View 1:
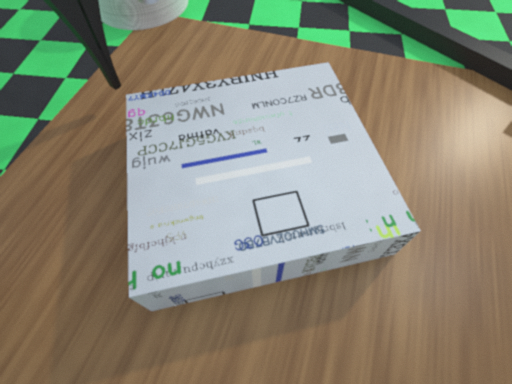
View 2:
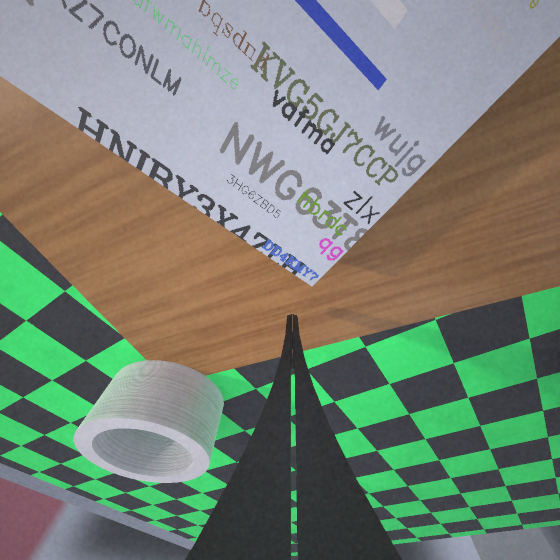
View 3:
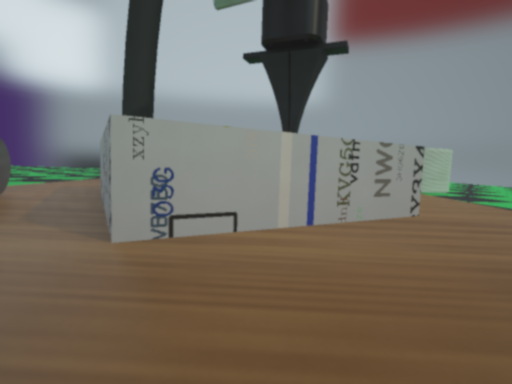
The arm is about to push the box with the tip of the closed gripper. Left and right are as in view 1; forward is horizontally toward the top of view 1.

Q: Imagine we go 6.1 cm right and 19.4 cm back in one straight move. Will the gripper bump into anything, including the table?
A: Yes.
